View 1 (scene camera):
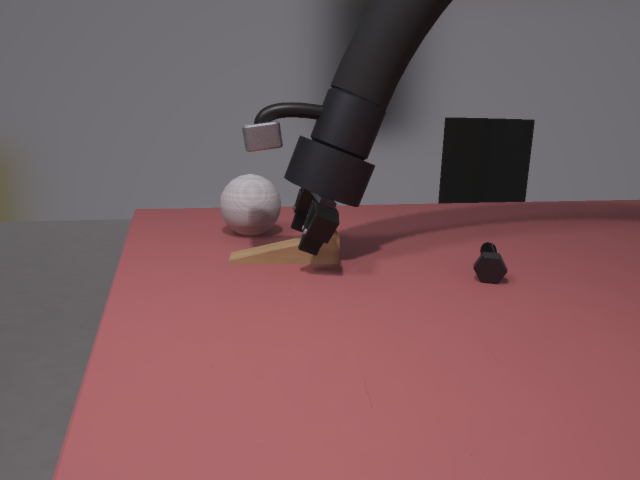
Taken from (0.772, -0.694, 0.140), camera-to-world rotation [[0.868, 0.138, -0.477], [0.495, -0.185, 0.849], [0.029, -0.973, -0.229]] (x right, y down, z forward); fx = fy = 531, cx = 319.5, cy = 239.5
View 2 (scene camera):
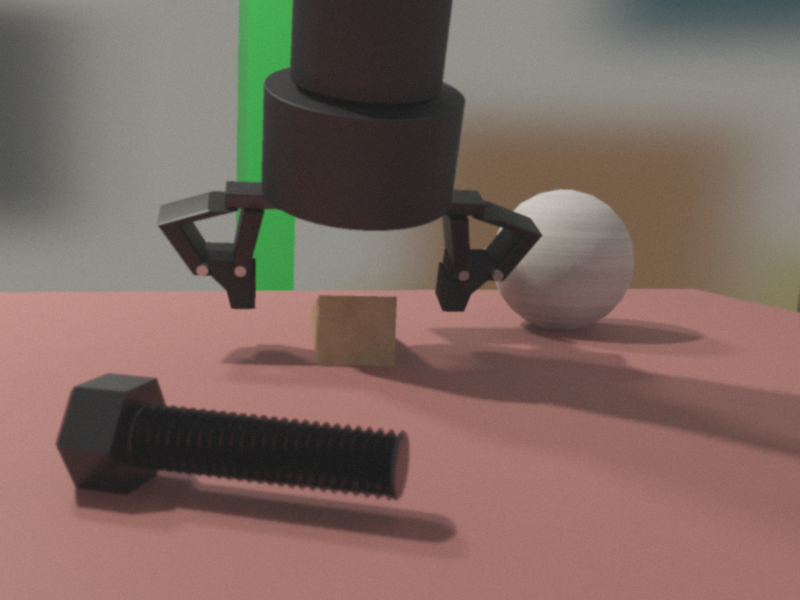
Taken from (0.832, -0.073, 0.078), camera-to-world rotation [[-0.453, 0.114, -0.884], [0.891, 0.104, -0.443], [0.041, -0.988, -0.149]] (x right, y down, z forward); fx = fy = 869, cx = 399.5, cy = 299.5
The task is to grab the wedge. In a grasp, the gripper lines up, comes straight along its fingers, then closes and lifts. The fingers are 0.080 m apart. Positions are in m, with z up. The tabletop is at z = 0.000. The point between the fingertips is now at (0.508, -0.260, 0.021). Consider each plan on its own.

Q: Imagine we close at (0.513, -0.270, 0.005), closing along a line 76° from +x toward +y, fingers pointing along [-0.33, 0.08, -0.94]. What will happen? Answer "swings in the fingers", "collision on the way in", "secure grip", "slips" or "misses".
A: collision on the way in

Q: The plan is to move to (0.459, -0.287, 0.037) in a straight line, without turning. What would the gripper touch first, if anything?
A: Nothing

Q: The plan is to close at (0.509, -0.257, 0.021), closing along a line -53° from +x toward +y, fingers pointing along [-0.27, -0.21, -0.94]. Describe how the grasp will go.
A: It's held firmly, and lifts cleanly.

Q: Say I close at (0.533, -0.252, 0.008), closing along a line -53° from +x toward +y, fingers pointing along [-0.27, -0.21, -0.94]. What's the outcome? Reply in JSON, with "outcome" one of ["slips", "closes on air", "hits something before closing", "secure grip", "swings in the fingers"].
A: {"outcome": "secure grip"}

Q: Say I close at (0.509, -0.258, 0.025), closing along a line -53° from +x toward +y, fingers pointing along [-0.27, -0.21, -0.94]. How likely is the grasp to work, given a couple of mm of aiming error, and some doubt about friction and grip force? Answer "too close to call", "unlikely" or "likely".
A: too close to call

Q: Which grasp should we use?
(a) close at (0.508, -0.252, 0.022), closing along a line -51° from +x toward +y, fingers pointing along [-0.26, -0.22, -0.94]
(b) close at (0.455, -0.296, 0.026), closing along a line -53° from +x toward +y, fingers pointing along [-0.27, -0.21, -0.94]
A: (a)

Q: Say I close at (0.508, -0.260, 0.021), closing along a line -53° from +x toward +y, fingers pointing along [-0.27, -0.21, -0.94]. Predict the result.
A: It's held firmly, and lifts cleanly.

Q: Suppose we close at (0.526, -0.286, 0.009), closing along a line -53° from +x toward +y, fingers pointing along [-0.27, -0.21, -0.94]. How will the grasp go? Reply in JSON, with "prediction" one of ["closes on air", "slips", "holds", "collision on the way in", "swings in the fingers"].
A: {"prediction": "collision on the way in"}

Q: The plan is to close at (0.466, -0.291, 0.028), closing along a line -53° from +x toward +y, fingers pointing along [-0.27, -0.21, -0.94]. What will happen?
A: The fingers miss it, and close on air.

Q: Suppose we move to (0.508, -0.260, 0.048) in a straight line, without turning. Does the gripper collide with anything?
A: No

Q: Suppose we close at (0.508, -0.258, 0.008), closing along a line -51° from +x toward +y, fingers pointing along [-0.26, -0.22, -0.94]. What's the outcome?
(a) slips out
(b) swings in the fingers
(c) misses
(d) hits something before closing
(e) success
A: e

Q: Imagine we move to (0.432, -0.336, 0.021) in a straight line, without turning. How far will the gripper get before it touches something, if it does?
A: All the way

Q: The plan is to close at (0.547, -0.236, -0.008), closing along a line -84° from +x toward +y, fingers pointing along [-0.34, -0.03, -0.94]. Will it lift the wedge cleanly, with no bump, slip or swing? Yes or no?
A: No
